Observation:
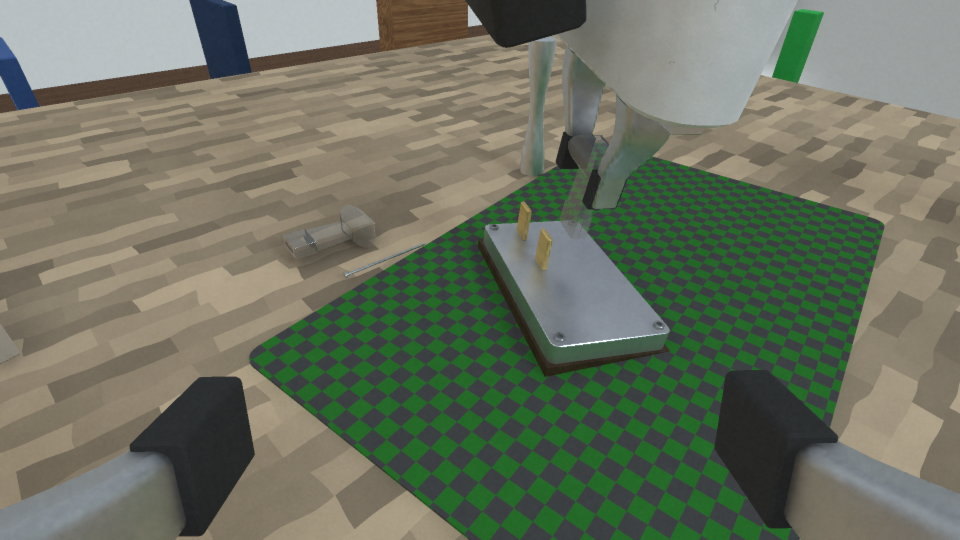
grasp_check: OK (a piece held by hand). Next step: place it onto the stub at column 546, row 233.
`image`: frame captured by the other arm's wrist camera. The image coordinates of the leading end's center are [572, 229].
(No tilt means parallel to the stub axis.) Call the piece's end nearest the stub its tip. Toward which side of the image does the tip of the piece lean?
Left
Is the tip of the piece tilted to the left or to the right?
The tip is tilted to the left.
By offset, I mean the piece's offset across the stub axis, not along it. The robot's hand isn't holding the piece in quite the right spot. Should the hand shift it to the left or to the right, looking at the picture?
It should shift it to the left.
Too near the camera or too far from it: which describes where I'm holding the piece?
Too far from it.
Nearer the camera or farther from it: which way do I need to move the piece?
Nearer the camera.
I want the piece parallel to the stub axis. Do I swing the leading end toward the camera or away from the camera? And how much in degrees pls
Toward, 6.9 deg
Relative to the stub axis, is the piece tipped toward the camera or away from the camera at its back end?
Toward
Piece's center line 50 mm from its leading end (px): [597, 150]
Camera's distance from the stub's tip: 29.3 cm
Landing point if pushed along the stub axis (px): [571, 231]
